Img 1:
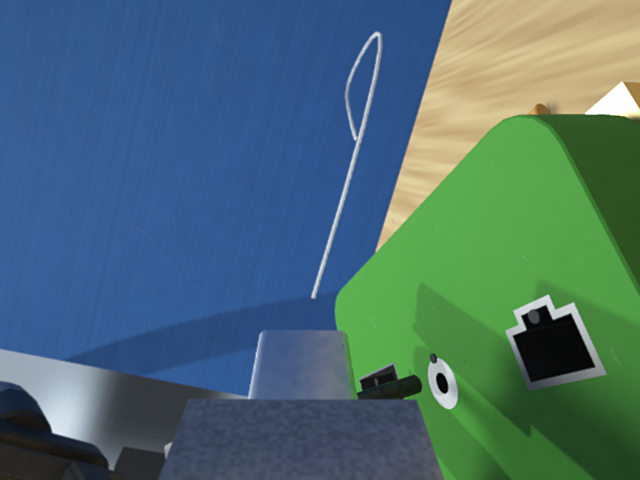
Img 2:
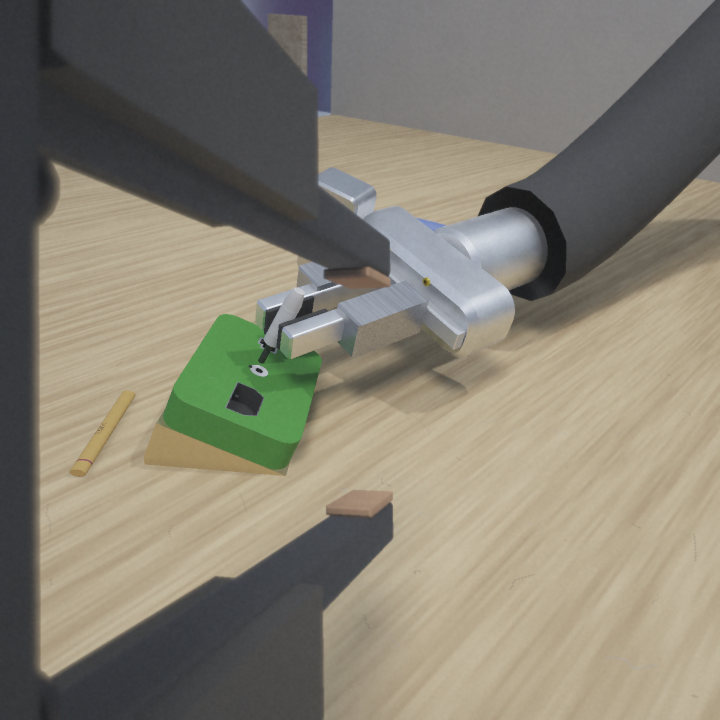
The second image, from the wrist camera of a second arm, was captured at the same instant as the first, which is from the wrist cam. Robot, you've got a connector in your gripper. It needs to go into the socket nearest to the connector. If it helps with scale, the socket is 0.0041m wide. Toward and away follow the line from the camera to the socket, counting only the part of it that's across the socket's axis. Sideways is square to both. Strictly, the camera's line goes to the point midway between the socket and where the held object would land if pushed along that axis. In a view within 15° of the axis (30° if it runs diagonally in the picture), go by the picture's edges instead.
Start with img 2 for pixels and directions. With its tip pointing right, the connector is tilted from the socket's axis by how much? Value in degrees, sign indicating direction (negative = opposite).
-4
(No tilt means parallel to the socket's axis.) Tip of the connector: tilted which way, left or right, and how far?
4° to the left
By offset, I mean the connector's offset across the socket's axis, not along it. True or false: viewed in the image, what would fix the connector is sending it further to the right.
True
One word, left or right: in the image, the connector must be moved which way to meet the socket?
right
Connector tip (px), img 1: (418, 382)
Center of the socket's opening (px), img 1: (442, 383)
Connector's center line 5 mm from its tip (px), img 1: (396, 390)
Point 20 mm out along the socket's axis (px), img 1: (348, 405)
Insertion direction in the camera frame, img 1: [0.94, -0.10, 0.33]
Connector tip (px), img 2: (260, 362)
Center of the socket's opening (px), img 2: (259, 370)
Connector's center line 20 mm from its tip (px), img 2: (276, 332)
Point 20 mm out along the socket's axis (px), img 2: (272, 339)
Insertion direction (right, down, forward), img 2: [-0.41, 0.79, 0.45]
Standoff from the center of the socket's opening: 5.0 mm
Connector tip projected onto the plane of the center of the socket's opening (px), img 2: (257, 369)
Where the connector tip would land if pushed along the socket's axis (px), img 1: (441, 377)
